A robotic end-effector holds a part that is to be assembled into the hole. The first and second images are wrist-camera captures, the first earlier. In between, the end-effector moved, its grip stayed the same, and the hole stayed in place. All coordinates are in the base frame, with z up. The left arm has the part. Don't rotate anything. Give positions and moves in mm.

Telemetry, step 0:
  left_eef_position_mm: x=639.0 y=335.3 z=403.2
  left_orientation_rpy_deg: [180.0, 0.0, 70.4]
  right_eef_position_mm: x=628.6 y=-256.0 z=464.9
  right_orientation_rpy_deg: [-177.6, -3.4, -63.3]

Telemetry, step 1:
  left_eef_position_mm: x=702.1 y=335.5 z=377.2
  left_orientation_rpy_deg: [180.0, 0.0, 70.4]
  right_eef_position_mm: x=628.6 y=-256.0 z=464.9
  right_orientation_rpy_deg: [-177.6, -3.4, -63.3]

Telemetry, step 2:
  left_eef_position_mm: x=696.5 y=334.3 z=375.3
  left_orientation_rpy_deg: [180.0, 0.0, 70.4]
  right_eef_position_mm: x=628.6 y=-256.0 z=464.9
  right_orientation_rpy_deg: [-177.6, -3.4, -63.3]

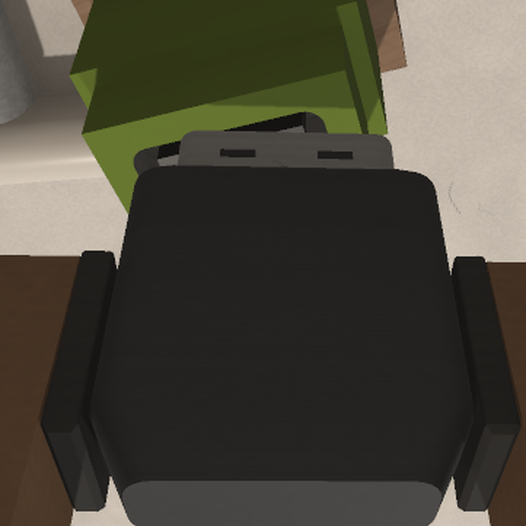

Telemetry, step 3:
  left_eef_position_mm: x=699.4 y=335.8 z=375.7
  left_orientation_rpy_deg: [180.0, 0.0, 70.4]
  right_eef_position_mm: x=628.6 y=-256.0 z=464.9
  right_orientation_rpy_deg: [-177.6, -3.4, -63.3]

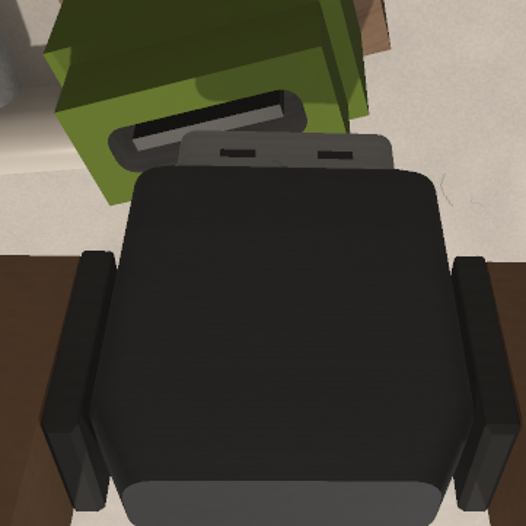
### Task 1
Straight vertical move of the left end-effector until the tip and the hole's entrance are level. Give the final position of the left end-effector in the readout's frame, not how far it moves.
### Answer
x=699.4 y=335.8 z=369.6
